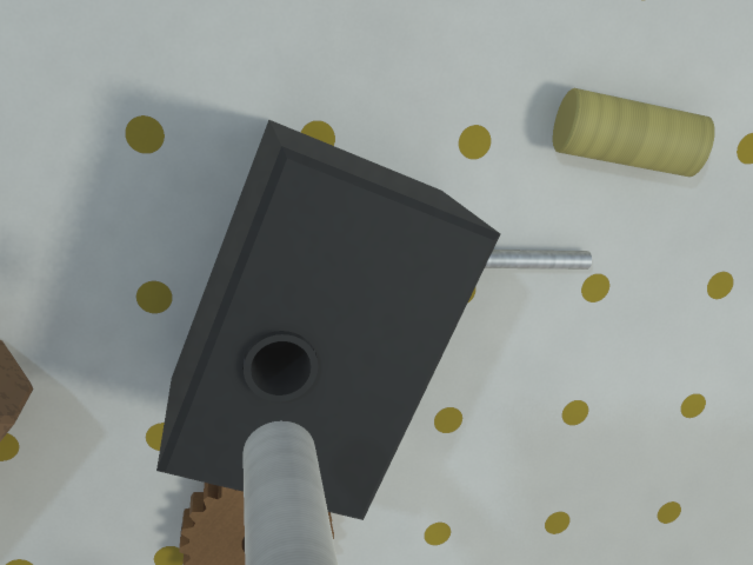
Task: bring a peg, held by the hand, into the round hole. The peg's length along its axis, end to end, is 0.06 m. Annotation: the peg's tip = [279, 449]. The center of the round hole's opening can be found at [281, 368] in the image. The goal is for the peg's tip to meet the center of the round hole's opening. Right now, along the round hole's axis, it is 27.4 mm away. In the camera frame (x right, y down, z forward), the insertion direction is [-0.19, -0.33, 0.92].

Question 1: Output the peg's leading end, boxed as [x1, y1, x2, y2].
[247, 422, 309, 476]
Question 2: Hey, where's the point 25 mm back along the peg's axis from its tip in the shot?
[291, 562]
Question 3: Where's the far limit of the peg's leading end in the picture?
[282, 475]
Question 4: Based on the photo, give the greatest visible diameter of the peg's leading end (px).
62 px
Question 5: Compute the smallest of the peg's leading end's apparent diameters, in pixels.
53 px
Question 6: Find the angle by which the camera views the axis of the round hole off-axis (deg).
26°
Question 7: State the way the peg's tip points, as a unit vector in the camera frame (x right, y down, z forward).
[-0.18, -0.33, 0.92]
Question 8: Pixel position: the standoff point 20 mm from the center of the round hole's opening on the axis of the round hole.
[289, 422]
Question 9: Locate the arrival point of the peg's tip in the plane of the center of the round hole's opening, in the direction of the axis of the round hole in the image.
[269, 371]
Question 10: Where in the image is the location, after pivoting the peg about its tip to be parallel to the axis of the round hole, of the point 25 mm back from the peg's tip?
[293, 562]
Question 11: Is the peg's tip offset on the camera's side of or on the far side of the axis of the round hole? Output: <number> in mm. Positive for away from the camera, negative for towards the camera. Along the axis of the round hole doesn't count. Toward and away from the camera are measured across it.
0
